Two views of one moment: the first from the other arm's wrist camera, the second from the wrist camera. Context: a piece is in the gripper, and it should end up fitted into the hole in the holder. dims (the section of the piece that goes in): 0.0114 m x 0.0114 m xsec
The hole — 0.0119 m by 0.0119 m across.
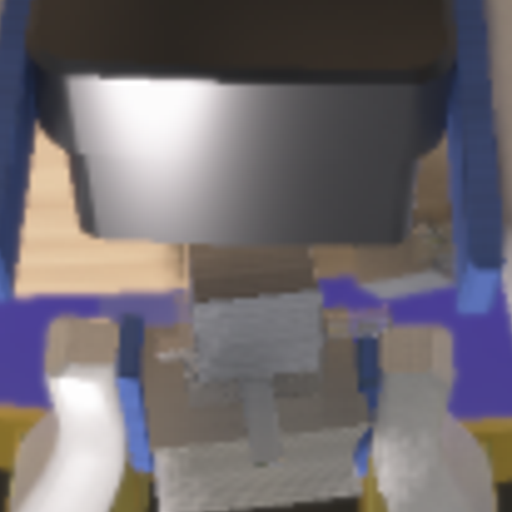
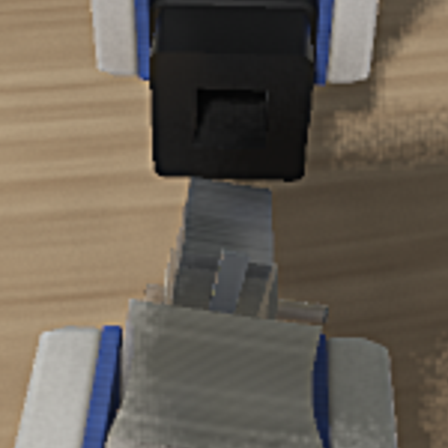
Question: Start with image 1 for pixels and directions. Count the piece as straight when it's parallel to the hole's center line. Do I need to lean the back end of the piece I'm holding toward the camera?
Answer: No.
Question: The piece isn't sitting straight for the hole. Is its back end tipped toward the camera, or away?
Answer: Toward
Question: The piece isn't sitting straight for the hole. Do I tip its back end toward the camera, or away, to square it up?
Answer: Away
